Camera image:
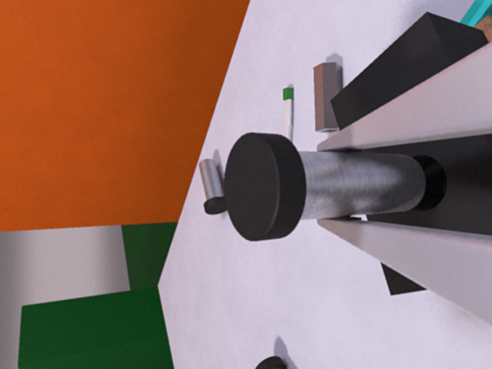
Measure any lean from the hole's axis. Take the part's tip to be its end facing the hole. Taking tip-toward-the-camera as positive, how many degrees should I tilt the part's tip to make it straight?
2 degrees
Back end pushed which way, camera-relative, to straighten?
Away from the camera.
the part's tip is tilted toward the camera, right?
no
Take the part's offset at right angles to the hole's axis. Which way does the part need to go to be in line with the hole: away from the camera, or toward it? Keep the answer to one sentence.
It needs to go toward the camera.
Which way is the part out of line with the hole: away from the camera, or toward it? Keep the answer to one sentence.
It is out of line away from the camera.
